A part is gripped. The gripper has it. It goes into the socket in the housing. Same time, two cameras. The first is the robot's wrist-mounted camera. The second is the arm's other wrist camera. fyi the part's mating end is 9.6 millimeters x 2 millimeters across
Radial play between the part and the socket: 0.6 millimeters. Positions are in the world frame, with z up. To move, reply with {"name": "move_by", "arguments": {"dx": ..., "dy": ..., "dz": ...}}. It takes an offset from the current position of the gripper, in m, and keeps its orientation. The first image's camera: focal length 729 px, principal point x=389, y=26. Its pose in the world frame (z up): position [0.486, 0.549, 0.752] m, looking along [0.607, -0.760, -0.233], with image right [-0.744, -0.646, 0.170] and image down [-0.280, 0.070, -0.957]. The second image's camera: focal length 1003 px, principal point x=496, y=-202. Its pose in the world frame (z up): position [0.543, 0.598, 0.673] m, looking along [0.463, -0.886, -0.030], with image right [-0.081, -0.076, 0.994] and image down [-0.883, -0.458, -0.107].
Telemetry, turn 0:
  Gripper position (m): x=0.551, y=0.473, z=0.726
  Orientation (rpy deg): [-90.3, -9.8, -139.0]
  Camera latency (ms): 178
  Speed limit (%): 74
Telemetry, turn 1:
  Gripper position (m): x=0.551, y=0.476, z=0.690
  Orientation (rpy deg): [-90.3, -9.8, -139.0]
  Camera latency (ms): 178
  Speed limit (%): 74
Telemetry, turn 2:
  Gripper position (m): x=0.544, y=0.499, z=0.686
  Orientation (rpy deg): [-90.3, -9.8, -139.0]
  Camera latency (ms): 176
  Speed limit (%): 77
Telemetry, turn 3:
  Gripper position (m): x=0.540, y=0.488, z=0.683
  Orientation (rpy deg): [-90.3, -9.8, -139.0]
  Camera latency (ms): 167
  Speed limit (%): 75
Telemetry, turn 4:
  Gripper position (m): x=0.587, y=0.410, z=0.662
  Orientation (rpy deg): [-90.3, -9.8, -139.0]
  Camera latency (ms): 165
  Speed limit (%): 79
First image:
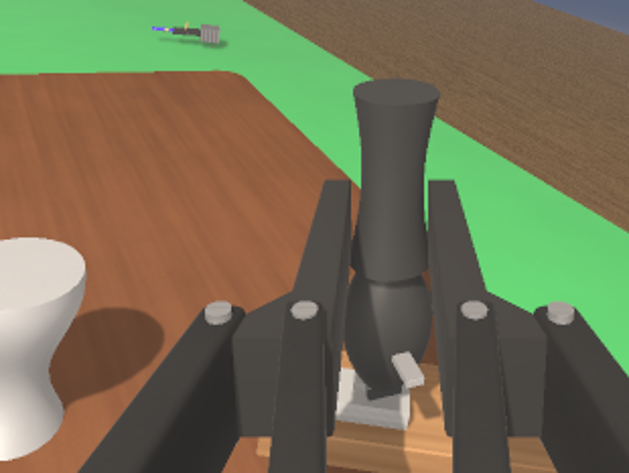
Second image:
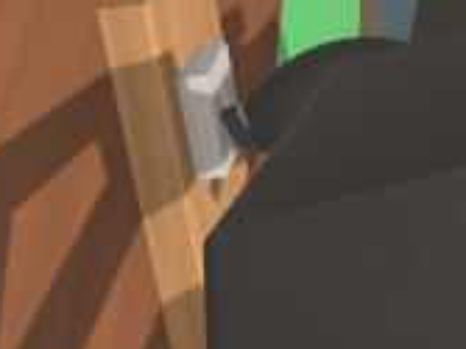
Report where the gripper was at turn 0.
x=0.551, y=0.473, z=0.726
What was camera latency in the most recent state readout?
165 ms
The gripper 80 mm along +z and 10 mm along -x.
{"name": "move_by", "arguments": {"dx": -0.010, "dy": 0.000, "dz": 0.080}}
